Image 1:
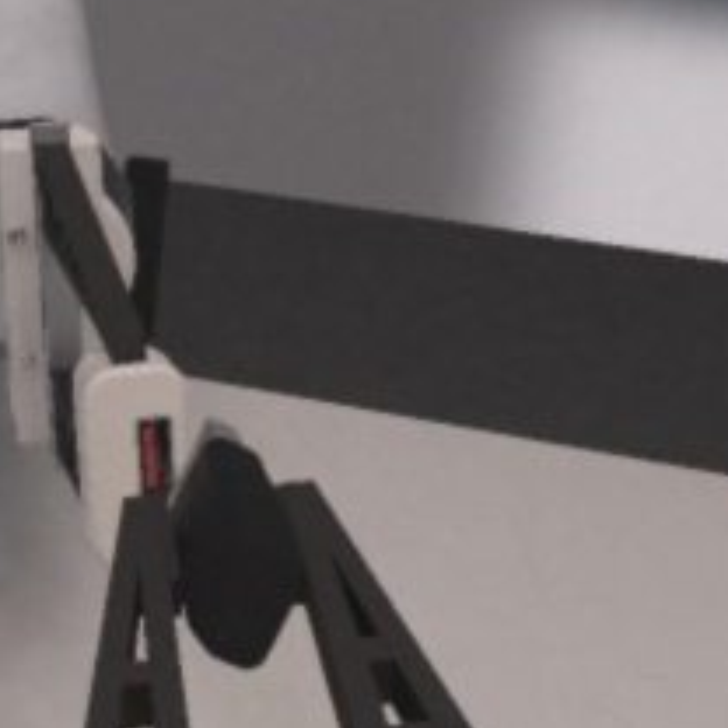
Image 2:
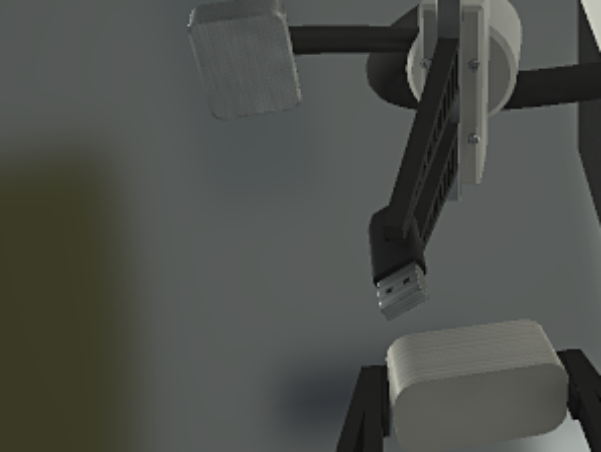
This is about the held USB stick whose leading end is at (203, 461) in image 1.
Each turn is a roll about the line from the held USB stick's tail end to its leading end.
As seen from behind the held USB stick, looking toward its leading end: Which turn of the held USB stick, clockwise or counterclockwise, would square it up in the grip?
counterclockwise
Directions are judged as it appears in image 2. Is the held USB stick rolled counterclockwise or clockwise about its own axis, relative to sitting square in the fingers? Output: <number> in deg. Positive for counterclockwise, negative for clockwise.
30
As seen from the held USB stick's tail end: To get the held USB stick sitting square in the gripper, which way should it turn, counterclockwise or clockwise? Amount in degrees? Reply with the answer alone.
30° counterclockwise
